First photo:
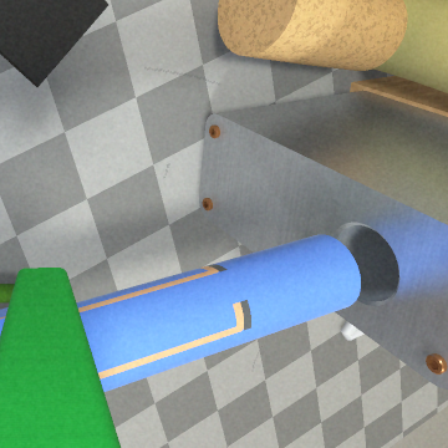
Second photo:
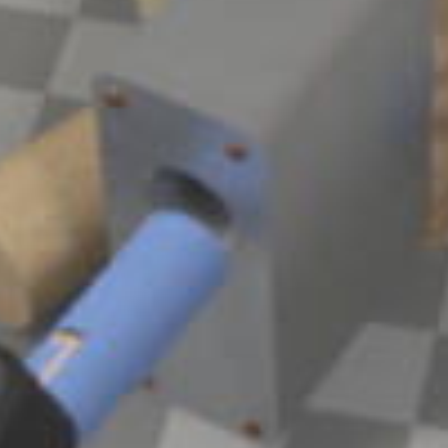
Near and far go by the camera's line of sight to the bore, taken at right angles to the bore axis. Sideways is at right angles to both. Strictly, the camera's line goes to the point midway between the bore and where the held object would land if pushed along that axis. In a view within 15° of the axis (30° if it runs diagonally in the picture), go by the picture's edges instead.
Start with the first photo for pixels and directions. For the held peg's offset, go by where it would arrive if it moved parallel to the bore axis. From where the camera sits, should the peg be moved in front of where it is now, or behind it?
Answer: in front
